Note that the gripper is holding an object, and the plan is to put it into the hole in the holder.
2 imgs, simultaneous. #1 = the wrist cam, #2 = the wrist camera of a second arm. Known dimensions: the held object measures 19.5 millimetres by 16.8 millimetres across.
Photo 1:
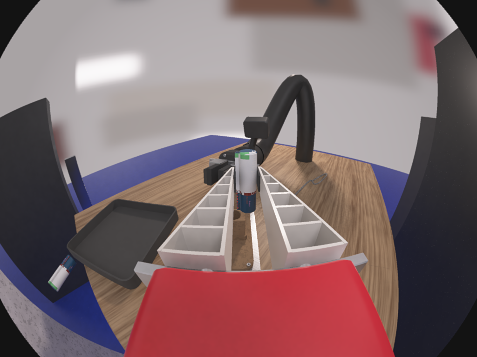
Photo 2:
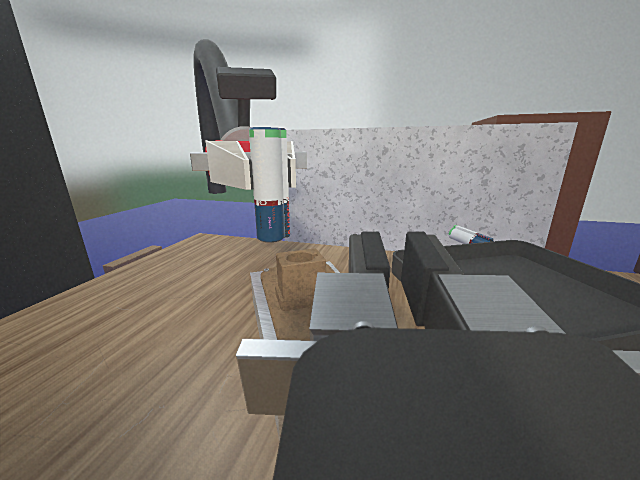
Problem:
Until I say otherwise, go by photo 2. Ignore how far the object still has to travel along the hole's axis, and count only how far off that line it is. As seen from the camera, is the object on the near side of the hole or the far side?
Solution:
far

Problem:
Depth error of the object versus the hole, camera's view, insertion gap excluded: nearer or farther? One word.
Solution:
farther

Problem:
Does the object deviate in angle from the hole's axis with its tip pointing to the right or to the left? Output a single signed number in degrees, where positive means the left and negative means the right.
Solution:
1
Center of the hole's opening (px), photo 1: (233, 214)
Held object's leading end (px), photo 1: (247, 209)
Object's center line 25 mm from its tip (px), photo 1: (247, 188)
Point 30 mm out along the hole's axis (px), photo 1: (232, 191)
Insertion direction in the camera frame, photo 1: [0.01, 0.90, 0.43]
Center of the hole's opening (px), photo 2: (300, 256)
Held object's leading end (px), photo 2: (271, 238)
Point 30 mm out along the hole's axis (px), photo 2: (298, 208)
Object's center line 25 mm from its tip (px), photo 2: (268, 197)
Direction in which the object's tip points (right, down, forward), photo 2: [0.00, 0.94, 0.34]
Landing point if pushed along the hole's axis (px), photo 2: (272, 256)
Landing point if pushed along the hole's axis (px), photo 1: (247, 217)

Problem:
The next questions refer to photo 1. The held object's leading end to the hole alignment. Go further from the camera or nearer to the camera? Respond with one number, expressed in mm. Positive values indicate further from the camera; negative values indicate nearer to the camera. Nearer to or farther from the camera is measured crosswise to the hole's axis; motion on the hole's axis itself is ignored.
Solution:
6.0

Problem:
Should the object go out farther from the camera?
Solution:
Yes
